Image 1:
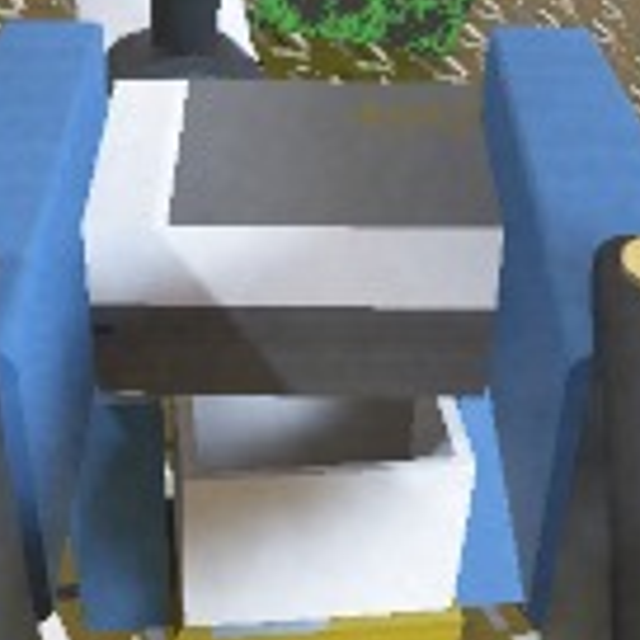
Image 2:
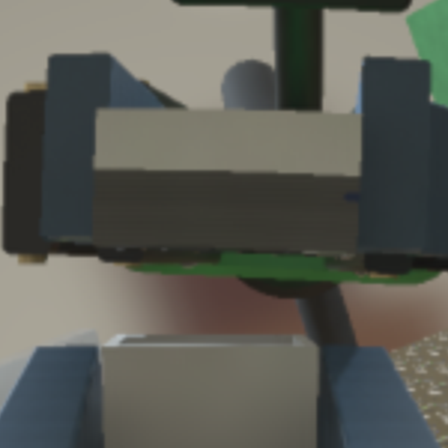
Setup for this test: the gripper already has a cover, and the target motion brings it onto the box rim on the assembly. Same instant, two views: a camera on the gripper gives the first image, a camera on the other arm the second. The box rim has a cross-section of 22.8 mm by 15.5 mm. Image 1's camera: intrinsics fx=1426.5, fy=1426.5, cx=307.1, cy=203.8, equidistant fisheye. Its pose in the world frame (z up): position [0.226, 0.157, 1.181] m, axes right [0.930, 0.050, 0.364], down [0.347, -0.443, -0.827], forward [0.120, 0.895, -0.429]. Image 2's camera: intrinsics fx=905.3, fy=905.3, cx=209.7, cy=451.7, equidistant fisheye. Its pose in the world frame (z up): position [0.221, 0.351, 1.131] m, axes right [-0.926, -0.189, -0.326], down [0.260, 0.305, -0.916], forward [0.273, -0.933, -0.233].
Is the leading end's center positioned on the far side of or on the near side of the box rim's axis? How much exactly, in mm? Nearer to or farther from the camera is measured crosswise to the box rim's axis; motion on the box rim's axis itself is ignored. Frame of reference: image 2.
0 mm
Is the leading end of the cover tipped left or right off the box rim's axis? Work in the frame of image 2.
left
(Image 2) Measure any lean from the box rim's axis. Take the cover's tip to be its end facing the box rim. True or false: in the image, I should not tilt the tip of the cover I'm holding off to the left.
True
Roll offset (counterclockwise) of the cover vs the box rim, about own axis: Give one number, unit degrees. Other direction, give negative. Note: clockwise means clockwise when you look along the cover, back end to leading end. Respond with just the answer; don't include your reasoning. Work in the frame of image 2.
-7.6
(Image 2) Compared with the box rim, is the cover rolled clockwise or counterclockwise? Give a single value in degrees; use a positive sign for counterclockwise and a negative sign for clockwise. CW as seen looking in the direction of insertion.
-7.6
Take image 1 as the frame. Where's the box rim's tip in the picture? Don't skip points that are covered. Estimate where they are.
[317, 408]
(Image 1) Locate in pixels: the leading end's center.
[292, 313]
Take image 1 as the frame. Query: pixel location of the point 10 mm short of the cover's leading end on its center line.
[293, 203]
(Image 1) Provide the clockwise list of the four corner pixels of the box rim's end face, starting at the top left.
[170, 354], [435, 342], [476, 464], [183, 481]
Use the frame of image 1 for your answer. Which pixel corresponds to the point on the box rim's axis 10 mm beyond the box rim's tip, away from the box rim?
[324, 309]
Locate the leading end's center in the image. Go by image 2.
[232, 251]
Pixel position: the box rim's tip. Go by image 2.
[210, 339]
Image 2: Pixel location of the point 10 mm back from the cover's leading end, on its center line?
[235, 164]
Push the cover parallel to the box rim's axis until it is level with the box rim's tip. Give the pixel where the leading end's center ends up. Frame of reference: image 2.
[232, 339]
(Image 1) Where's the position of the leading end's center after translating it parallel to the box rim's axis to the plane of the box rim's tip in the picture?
[287, 412]
